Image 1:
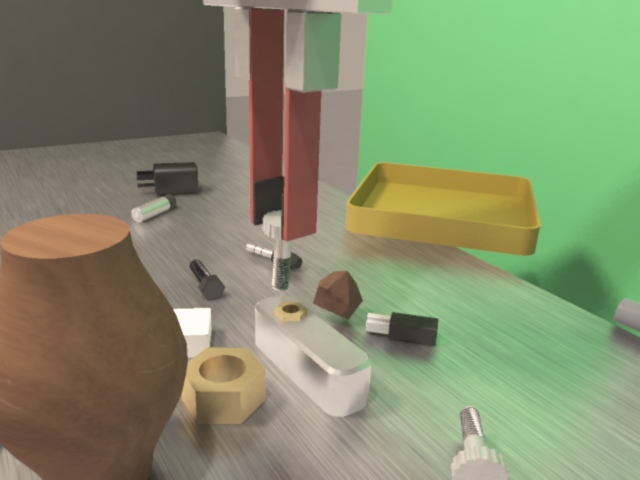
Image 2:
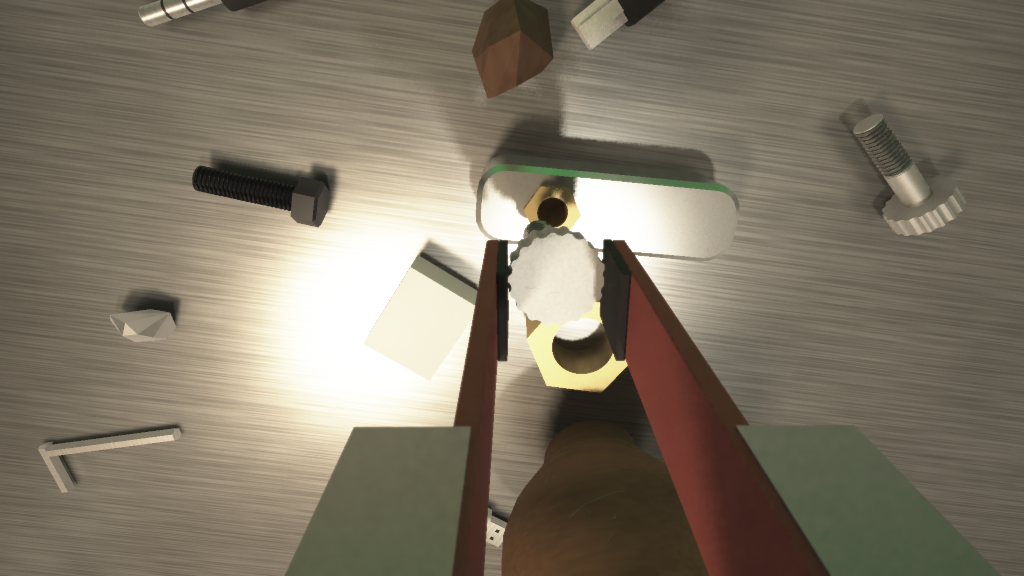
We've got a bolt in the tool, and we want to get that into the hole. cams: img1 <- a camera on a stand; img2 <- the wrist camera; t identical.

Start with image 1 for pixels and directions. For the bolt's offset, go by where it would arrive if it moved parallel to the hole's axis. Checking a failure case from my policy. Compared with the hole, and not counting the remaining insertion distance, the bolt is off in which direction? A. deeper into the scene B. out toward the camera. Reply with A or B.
A
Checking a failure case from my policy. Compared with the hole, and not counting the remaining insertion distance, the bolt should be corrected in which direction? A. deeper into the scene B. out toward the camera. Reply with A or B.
B
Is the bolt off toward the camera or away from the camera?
away from the camera
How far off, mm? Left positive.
6 mm
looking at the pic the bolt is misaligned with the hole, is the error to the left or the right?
to the left
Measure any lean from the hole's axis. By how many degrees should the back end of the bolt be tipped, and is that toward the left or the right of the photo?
3°, toward the left.
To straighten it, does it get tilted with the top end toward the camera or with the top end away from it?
Top away
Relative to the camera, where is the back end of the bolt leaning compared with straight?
Toward the camera
